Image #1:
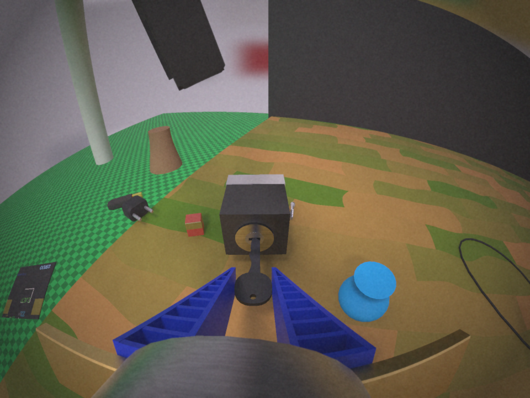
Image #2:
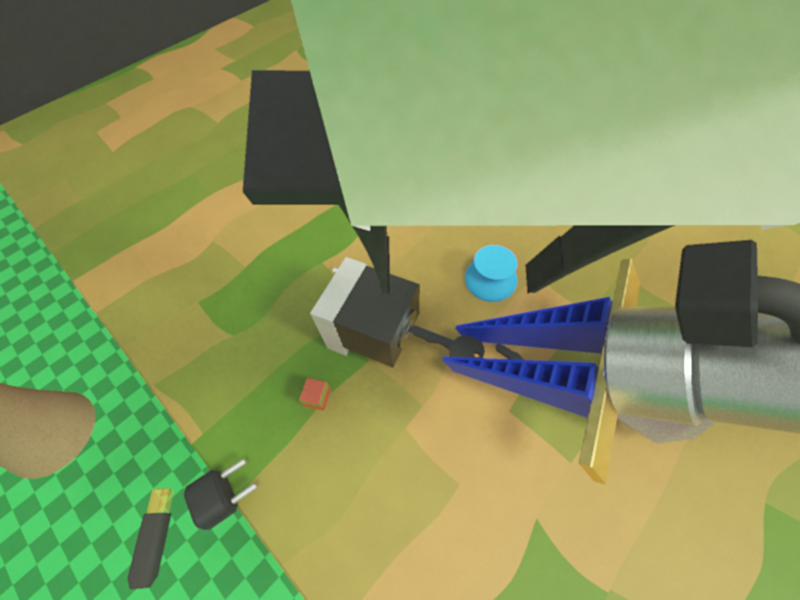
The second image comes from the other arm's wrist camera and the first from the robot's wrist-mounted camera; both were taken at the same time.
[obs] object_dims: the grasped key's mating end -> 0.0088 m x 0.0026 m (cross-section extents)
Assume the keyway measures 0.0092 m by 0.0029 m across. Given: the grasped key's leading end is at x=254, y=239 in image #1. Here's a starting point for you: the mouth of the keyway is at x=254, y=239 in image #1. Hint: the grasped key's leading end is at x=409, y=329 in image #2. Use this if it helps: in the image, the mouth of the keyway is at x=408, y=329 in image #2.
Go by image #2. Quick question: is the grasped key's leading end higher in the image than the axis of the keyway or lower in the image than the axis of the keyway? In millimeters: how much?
0 mm
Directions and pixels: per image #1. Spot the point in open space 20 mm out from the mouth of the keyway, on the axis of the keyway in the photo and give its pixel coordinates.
x=254, y=258
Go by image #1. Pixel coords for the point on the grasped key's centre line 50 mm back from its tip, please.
x=253, y=293
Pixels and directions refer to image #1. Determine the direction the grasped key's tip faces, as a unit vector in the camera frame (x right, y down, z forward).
[-0.01, -0.56, 0.83]
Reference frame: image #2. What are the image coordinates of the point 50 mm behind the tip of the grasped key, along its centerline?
x=472, y=353
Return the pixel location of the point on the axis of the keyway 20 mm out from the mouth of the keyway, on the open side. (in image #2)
x=433, y=338
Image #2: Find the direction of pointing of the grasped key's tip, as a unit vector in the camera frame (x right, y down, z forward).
[-0.91, -0.34, 0.24]
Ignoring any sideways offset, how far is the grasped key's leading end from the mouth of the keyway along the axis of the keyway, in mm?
0 mm
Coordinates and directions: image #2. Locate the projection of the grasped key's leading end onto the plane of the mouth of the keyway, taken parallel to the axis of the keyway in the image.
x=408, y=329
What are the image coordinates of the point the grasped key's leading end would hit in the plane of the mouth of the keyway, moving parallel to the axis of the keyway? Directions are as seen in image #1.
x=254, y=239
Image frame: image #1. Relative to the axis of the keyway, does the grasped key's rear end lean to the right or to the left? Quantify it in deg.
0°
